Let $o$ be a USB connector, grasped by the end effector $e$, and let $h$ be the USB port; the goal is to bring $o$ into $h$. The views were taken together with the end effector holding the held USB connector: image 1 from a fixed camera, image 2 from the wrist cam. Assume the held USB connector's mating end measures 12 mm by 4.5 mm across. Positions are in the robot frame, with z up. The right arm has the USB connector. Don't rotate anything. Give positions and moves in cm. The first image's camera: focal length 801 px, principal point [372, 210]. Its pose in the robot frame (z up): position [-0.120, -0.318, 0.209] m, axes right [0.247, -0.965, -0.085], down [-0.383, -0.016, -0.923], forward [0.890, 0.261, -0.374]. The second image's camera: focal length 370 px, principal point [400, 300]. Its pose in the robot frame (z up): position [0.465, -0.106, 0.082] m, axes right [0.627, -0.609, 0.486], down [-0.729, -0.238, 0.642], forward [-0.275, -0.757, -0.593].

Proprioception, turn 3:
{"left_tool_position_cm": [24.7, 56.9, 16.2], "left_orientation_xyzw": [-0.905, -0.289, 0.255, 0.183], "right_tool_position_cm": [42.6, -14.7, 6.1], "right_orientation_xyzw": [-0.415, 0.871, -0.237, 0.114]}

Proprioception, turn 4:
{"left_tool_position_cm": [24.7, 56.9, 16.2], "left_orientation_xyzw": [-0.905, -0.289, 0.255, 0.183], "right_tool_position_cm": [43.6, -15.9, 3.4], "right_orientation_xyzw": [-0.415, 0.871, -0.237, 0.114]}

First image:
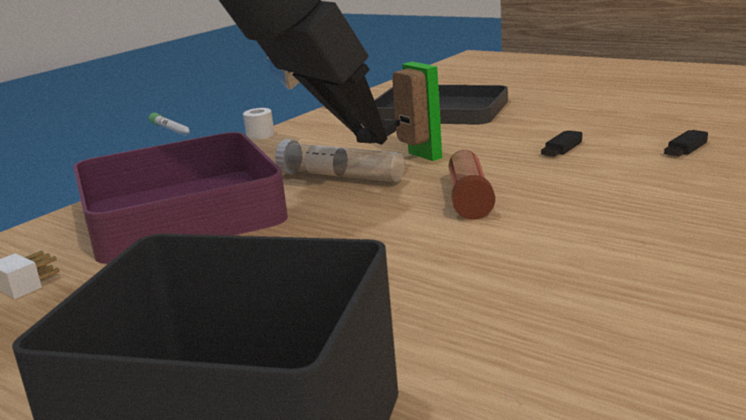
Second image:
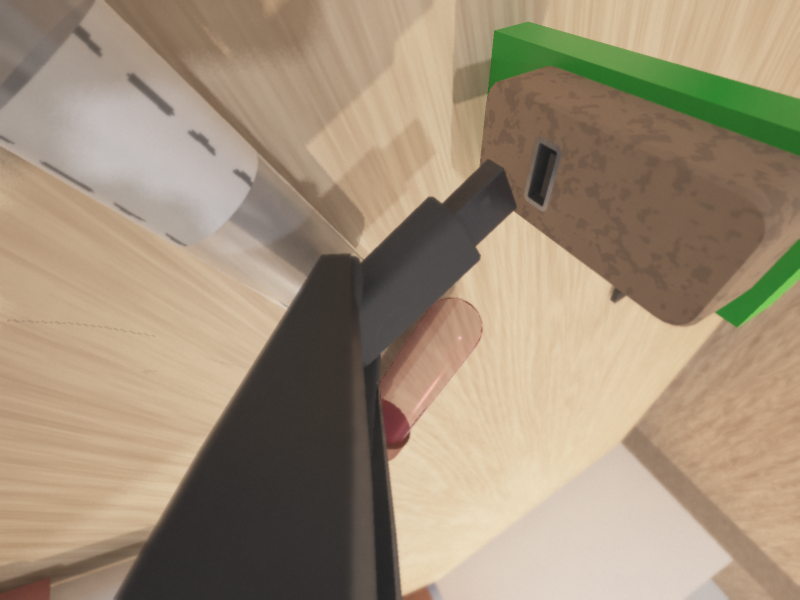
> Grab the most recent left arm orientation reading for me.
[-0.905, -0.289, 0.255, 0.183]

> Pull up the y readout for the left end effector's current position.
56.9 cm

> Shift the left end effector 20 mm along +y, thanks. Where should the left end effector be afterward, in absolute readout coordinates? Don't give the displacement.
[24.7, 58.9, 16.2]
